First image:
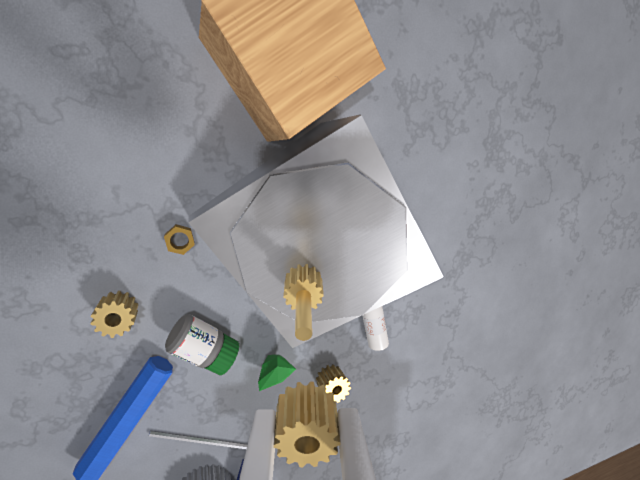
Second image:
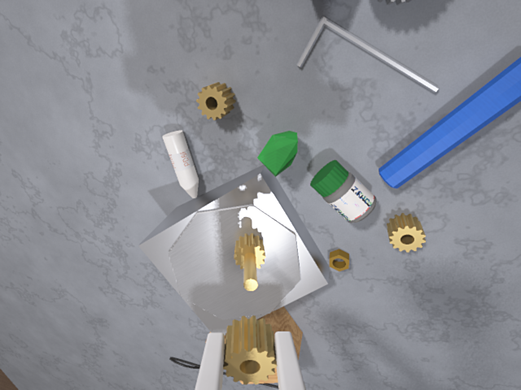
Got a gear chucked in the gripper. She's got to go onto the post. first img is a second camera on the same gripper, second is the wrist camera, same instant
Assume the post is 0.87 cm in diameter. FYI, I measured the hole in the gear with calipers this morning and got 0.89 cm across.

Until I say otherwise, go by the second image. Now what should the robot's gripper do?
Tilt the gear's rear end 4° nearer to the camera, pivoting on its leading end. Shift the gear 1 mm to the right and 1 mm further from the camera. Then slide it straight on.
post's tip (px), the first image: (303, 334)
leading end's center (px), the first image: (306, 403)
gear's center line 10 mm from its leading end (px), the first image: (306, 426)
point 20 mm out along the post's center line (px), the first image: (303, 365)
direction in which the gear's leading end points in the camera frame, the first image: [-0.01, -0.39, 0.92]
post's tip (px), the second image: (250, 285)
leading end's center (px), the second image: (249, 333)
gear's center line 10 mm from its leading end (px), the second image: (249, 351)
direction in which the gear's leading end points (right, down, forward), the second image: [-0.01, -0.39, 0.92]
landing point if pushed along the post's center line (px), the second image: (248, 283)
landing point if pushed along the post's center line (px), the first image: (305, 335)

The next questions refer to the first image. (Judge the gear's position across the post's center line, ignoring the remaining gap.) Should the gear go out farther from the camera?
No

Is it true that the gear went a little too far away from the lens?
Yes
